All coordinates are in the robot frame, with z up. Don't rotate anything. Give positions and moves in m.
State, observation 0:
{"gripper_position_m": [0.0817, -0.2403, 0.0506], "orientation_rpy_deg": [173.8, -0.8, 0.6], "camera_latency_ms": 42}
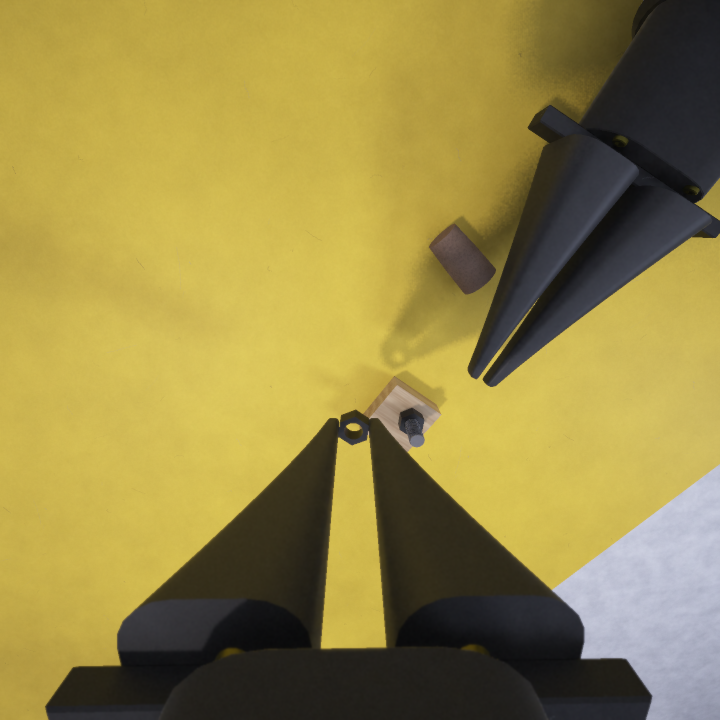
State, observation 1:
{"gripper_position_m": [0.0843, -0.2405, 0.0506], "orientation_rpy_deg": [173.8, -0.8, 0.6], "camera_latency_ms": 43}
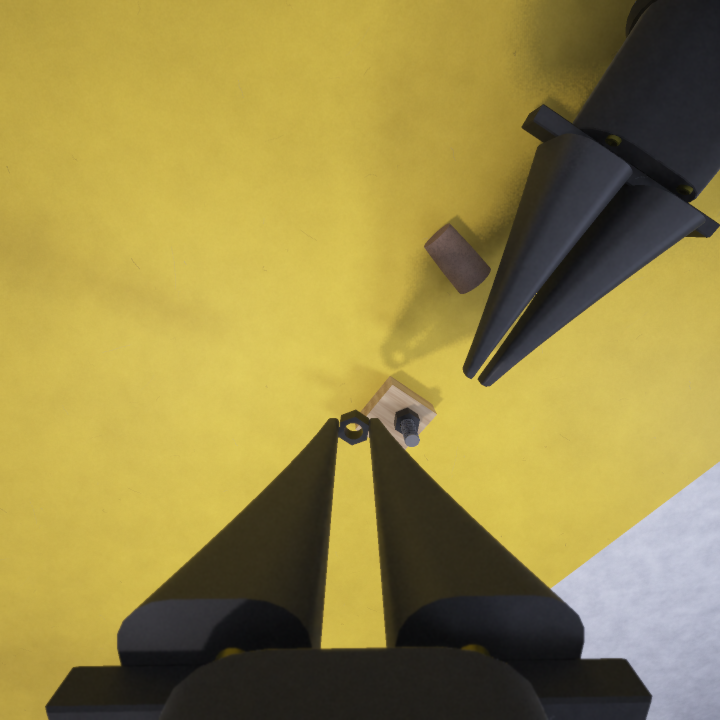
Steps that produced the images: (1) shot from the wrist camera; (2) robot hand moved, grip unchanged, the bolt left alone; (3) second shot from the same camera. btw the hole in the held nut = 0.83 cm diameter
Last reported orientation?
[173.8, -0.8, 0.6]

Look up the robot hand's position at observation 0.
[0.0817, -0.2403, 0.0506]
